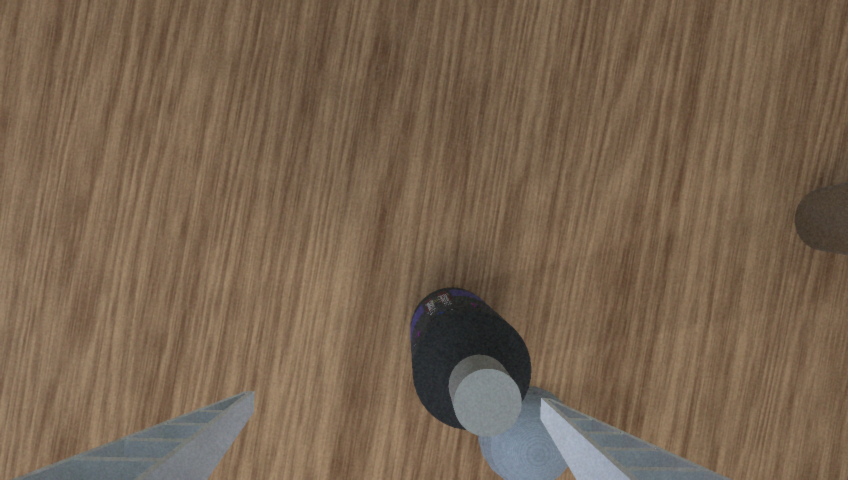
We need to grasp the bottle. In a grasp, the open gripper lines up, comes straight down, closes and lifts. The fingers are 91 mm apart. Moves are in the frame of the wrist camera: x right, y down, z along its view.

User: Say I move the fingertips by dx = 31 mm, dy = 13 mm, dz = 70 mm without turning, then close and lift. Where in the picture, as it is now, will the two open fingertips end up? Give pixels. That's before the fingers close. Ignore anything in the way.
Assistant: [375, 380] and [572, 385]

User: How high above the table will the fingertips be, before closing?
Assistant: 131 mm

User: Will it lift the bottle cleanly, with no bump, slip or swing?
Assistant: Yes.

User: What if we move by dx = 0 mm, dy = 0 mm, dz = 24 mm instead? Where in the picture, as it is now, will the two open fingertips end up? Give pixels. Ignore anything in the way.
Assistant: [276, 381] and [525, 387]

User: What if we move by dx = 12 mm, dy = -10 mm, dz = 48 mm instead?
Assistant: [322, 338] and [541, 344]
